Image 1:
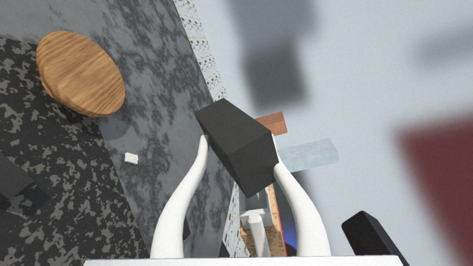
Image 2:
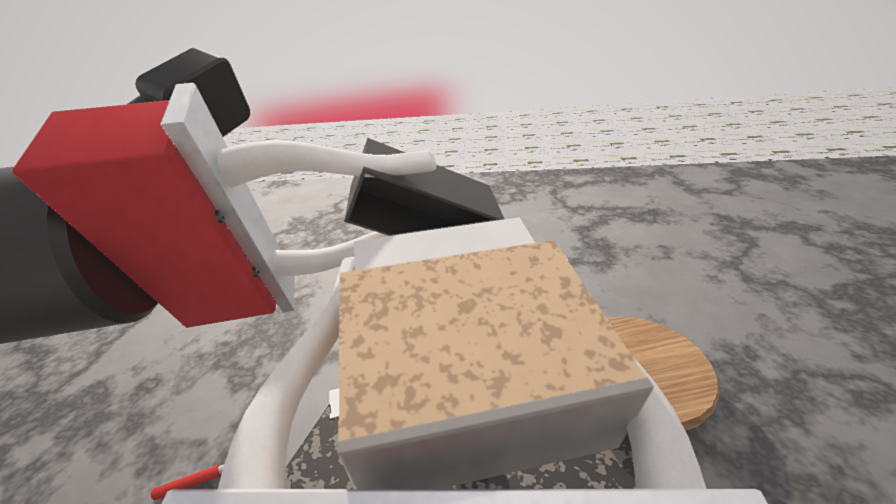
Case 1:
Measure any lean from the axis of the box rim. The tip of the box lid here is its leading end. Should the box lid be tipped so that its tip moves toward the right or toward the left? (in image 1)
Its tip should move toward the left.
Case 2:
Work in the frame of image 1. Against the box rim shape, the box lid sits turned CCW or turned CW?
CCW
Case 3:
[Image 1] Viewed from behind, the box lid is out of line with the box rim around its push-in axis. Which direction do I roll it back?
Clockwise
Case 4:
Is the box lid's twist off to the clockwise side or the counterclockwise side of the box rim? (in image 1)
counterclockwise
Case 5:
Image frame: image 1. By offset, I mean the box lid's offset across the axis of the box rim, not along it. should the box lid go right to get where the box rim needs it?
yes
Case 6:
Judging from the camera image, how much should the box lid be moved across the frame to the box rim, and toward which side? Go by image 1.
3 mm toward the right
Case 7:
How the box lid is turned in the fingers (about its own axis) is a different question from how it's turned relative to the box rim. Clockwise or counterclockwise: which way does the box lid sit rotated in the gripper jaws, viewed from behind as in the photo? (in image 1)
Counterclockwise
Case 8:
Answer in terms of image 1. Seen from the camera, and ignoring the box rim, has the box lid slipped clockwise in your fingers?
No
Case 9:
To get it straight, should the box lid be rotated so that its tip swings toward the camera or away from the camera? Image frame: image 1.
Away from the camera
